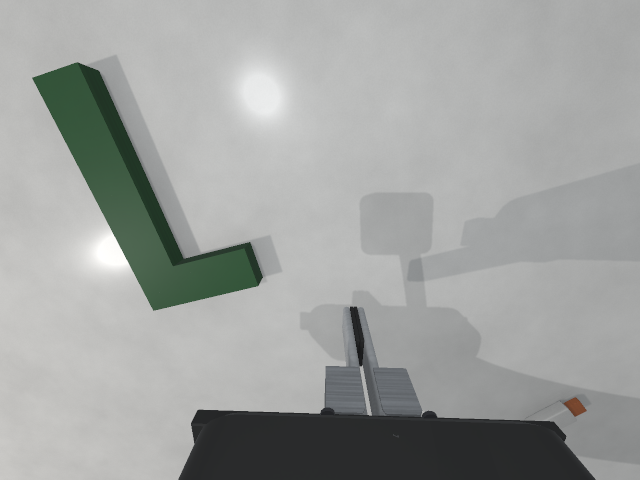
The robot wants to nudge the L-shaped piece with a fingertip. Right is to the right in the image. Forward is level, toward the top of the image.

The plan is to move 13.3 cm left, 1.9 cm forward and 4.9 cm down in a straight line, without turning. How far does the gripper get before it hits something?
About 7.9 cm
